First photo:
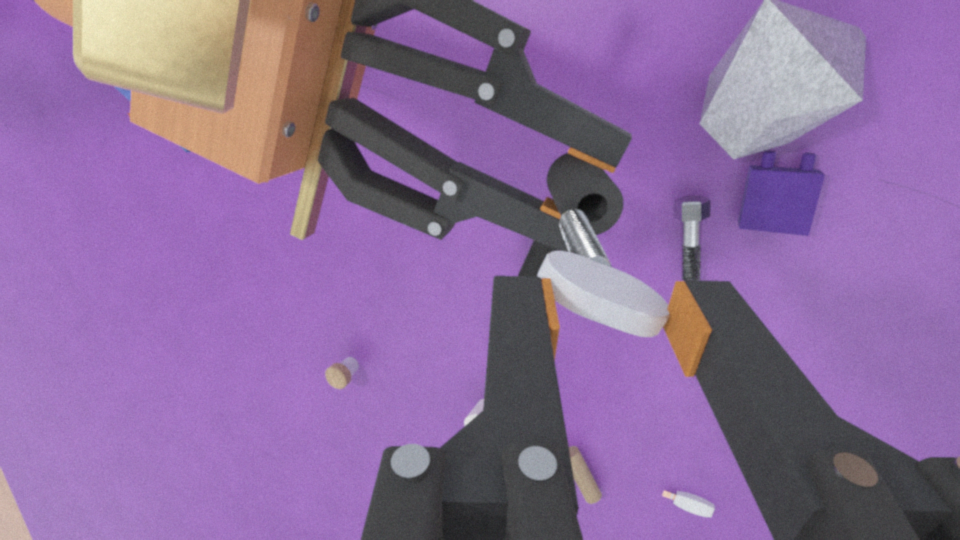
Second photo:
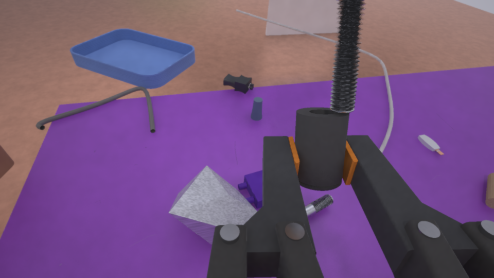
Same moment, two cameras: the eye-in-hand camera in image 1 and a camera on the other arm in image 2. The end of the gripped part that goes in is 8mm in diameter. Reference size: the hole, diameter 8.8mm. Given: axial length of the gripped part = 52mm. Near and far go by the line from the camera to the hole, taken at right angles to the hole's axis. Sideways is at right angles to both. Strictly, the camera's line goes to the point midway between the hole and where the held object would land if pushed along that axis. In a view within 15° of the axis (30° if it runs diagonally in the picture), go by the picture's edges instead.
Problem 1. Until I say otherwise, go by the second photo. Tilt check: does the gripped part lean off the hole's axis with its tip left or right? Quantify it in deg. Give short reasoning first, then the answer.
Tip at [341, 110]
30 mm back along its center line: [351, 8]
If it were straight, that would be at [352, 9]
The difference has a component of 1.6 px left
At about 3.69 px/mm, that's 1.6 / 3.69 = 0.4 mm
Its back end leans asin(0.4 / 30) = 1° that way, so its tip points right
Answer: right, 1 deg
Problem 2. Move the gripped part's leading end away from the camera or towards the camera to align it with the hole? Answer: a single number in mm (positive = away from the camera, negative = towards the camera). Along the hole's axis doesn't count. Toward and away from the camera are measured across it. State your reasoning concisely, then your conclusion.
The second photo: tip at [341, 110], hole at [322, 111]
The first photo: tip at [572, 221], hole at [592, 207]
Let g be the gap along the axis, d the offset away from the second photo's camera, and s the offset to the right in the second photo
s ≈ 6.3 mm
In the second photo it looks 0.9 mm out along the axis: 0.98 g + 0.19 d - 0.01 s = 0.9
In the first photo it looks 0.4 mm out along the axis: 0.45 g + 0.86 d + 0.23 s = 0.4
Solving: g = 1.4 mm, d = -1.9 mm
Answer: 1.9
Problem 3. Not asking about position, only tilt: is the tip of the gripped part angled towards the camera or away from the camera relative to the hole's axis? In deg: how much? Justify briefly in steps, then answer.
Tip at [341, 110]
30 mm back along its center line: [351, 8]
If it were straight, that would be at [352, 9]
The difference has a component of 1.8 px towards the camera
At about 0.62 px/mm, that's 1.8 / 0.62 = 2.9 mm
Its back end leans asin(2.9 / 30) = 6° that way, so its tip points away from the camera
Answer: away, 6 deg
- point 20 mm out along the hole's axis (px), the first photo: [611, 239]
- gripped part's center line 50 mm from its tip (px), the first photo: [611, 310]
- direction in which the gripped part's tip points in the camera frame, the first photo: [0.02, -0.43, 0.90]
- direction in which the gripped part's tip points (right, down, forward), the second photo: [0.05, 0.92, 0.38]
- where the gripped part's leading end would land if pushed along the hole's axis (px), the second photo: [341, 113]
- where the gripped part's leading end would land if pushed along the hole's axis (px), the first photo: [571, 219]
